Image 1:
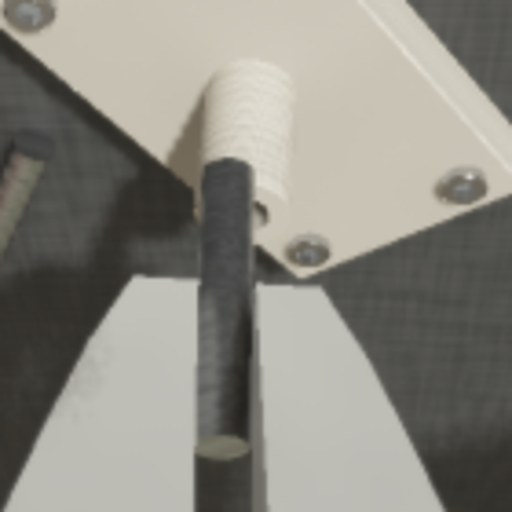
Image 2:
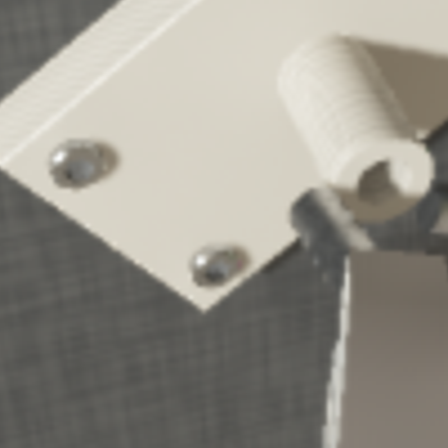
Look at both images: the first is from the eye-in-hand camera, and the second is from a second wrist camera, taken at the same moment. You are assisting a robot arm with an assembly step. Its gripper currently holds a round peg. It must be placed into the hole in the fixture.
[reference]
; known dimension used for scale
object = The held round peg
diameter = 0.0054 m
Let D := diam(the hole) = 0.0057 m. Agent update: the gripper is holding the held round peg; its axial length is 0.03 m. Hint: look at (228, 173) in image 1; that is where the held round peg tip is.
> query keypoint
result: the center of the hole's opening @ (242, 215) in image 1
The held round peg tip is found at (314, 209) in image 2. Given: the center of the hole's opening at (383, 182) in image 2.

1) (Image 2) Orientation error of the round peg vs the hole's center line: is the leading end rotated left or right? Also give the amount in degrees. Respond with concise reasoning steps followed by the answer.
Leading end at (314, 209)
10 mm back along its center line: (358, 275)
If it were straight, that would be at (348, 279)
The difference has a component of 10.9 px right
At about 11.02 px/mm, that's 10.9 / 11.02 = 1.0 mm
Its rear end leans asin(1.0 / 10) = 6° that way, so its leading end points left
Final answer: 6° left
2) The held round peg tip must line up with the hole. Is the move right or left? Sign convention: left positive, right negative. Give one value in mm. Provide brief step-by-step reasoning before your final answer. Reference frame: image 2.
Leading end at (314, 209), hole at (383, 182)
Gap along the axis ≈ 0.4 mm
Pushed straight in, it lands at (312, 206)
Its miss has a component of 74.0 px left
Scale that way ≈ 10.44 px/mm
Offset = 74.0 / 10.44 = 7.1 mm
Final answer: -7.1
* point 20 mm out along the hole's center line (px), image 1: (232, 376)
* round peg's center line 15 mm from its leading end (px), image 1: (224, 303)
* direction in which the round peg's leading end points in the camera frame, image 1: [0.04, -0.88, 0.48]
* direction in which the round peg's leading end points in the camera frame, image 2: [-0.43, -0.60, 0.67]
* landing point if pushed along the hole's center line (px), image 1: (229, 170)
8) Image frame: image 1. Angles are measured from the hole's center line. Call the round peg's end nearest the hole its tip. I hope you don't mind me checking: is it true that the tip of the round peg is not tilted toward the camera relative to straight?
No
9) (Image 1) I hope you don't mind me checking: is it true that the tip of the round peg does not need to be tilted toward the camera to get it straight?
Yes
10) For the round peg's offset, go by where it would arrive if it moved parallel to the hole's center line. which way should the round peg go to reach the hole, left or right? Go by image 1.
right
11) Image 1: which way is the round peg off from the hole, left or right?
left
